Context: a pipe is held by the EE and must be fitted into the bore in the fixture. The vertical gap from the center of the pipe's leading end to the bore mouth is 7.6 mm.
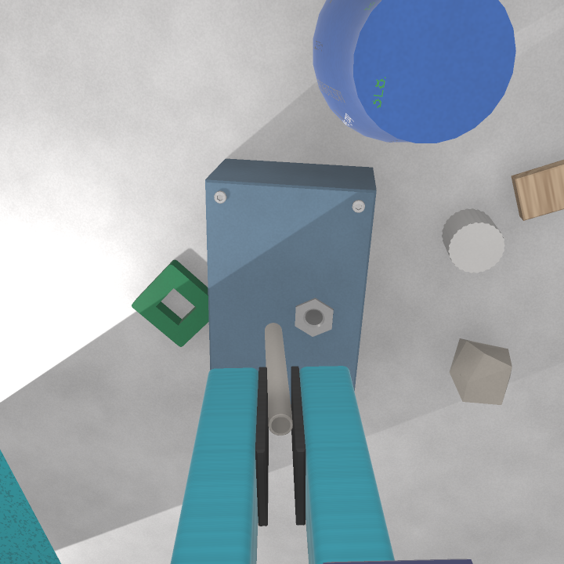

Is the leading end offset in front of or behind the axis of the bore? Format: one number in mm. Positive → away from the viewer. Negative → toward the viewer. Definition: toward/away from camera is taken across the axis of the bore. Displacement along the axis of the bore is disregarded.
4.2
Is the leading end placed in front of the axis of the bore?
No
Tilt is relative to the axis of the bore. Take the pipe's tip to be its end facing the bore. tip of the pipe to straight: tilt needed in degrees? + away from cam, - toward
-9°
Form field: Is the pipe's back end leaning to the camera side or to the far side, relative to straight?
The back end leans 9° to the camera side.
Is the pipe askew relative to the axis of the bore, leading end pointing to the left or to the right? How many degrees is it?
Left, 8 deg
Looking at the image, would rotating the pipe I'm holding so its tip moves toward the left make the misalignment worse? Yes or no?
Yes
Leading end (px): (273, 330)
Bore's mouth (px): (313, 318)
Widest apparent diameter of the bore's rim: 18 px
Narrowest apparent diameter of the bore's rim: 15 px
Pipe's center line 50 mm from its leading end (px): (278, 401)
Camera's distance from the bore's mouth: 20.5 cm
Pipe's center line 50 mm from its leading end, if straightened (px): (250, 419)
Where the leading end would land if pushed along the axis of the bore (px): (275, 320)
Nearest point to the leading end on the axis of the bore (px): (312, 328)
